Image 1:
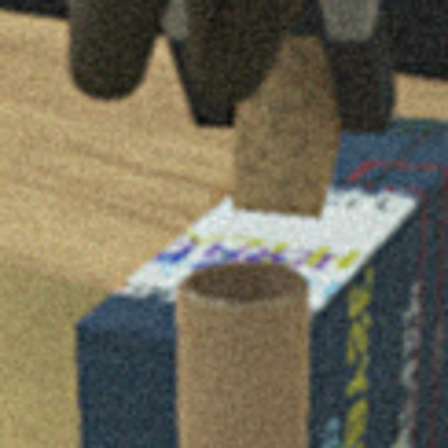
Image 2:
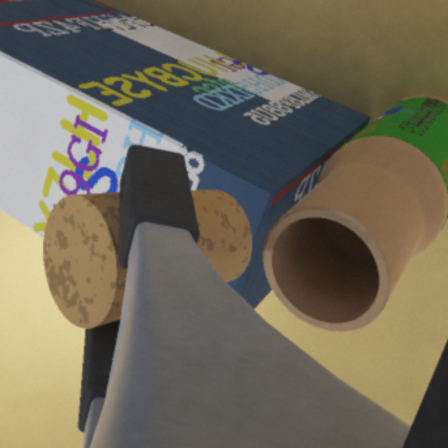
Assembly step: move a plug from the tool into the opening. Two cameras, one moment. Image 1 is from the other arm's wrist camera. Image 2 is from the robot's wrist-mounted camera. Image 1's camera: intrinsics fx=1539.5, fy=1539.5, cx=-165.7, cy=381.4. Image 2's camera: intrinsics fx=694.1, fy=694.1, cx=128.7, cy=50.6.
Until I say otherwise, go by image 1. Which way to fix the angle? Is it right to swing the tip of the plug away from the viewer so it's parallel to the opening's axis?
Yes

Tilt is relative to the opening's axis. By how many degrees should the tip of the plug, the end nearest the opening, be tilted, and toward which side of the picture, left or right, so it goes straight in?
7° to the right

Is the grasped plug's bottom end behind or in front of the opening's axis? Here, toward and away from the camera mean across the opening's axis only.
Behind
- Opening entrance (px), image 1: [242, 282]
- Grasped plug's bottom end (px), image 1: [275, 214]
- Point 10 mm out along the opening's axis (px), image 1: [242, 216]
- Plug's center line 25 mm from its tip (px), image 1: [299, 46]
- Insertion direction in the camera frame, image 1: [0.11, 0.91, 0.41]
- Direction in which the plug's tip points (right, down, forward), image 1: [-0.11, 0.99, 0.13]
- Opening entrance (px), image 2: [323, 270]
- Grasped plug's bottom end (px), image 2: [218, 235]
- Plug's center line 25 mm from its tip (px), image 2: [80, 259]
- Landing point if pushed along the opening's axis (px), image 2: [232, 224]
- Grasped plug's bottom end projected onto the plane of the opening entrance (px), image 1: [275, 247]

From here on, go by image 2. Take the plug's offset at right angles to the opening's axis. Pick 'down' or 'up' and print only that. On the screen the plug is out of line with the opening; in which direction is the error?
up

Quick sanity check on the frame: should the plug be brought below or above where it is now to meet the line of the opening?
Below
